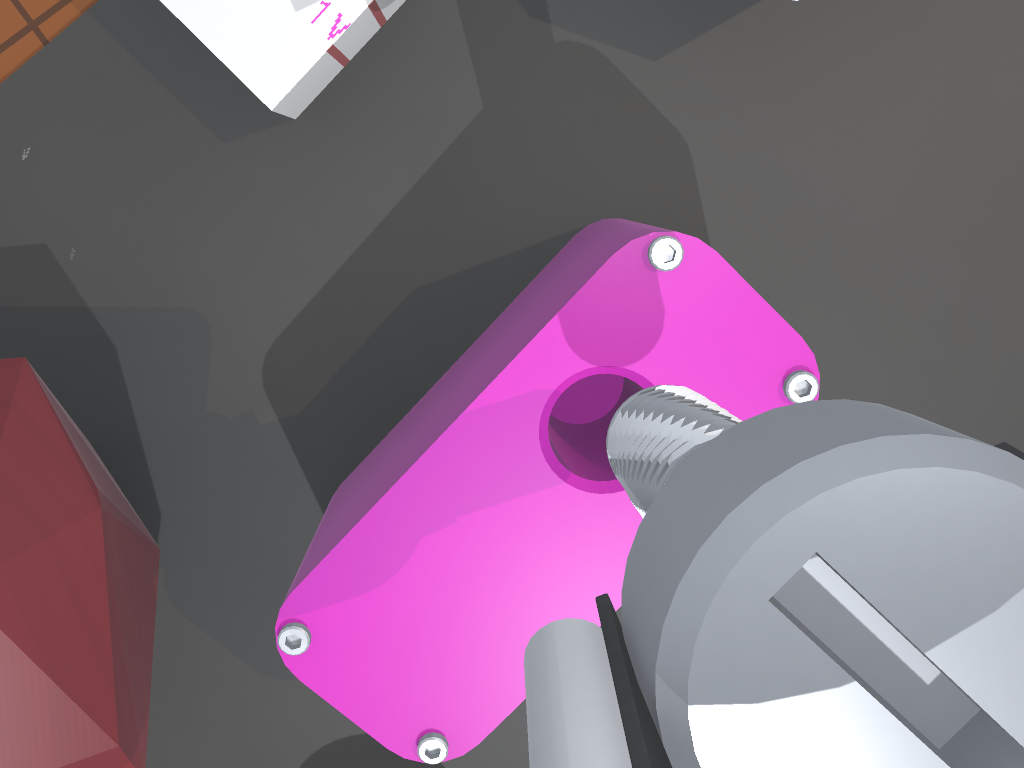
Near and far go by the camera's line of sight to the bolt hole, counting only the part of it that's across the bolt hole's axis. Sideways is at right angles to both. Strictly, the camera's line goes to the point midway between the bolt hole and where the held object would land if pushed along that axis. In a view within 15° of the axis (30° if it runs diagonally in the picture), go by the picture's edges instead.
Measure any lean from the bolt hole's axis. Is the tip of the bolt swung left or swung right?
It's swung left.
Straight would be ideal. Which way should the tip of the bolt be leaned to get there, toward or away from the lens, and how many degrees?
Toward the lens, 2°
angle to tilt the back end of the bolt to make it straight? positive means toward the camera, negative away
-2°
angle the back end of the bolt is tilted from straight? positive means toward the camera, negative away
+2°
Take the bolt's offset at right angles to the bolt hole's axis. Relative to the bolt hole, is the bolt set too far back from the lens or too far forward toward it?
Too far forward toward the lens, 1.1 mm.
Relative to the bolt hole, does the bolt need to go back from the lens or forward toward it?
Back from the lens, 1.1 mm.
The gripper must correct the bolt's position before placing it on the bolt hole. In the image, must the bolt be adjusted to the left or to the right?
To the left
